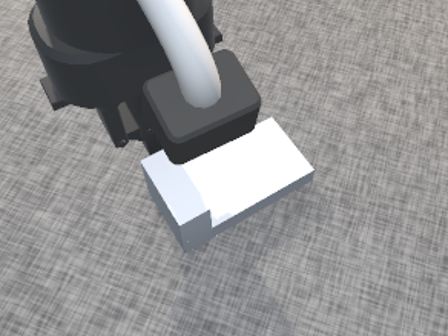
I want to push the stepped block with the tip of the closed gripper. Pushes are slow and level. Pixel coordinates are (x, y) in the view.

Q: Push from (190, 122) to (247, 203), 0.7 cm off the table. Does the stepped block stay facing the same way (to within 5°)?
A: No.
